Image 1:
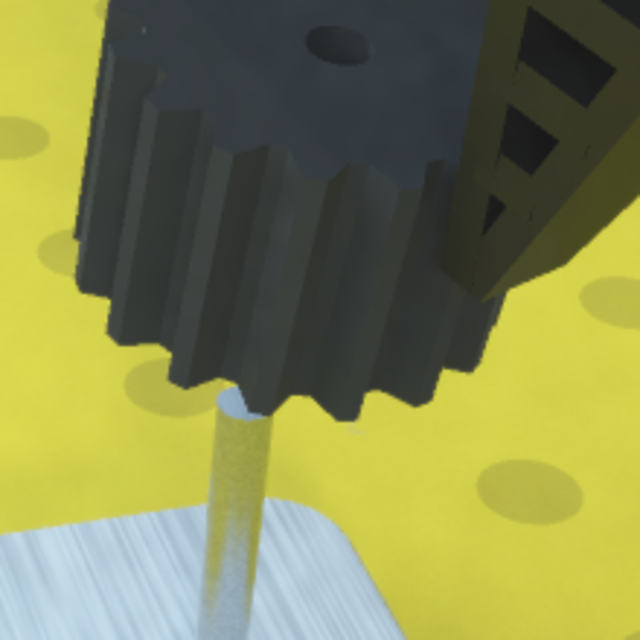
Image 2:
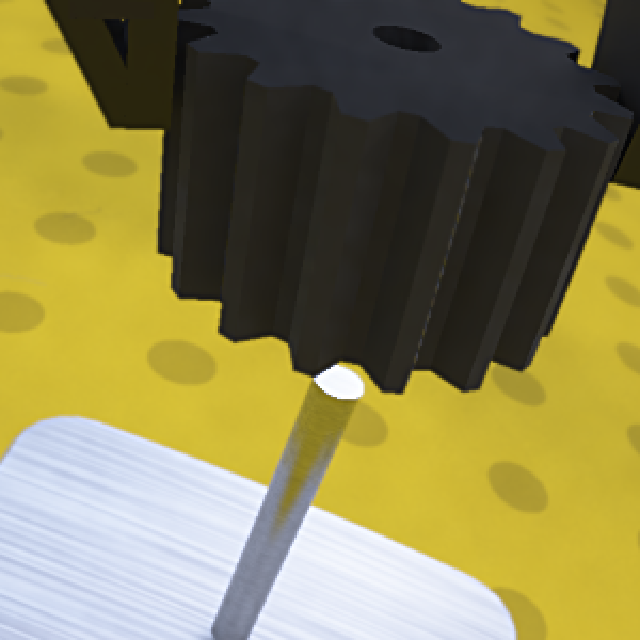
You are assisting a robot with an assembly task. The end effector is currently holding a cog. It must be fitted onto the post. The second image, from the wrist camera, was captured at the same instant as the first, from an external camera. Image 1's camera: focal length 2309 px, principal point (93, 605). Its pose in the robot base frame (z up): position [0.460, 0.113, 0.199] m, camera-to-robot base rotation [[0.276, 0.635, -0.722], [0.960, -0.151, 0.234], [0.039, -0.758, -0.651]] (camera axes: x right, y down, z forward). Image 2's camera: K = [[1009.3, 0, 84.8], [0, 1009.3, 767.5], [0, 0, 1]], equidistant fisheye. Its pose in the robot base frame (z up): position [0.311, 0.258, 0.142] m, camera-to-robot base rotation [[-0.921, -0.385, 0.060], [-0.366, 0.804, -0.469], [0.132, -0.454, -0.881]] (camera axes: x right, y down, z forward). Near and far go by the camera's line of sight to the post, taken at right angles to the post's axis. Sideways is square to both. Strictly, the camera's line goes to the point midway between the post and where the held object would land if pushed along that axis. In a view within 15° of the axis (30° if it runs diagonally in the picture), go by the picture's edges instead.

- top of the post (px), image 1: (246, 402)
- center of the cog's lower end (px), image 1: (285, 276)
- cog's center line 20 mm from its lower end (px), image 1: (333, 69)
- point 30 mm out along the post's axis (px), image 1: (277, 89)
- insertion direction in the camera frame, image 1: [-0.04, 0.76, 0.65]
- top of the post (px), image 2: (338, 381)
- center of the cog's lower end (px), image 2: (358, 263)
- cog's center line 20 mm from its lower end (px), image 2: (401, 61)
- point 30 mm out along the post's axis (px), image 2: (447, 119)
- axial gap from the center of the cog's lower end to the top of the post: 14.2 mm
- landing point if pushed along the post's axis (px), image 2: (312, 379)
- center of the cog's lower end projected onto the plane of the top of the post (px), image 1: (269, 417)

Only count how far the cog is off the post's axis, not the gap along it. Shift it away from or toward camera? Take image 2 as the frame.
Away

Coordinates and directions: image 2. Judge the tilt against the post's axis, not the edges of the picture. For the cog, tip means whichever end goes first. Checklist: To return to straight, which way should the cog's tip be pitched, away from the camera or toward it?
The tip should be pitched 3° toward the camera.

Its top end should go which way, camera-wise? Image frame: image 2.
Away from the camera.

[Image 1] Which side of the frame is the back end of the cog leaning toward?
Right

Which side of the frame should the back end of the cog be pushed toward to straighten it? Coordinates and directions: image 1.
Left
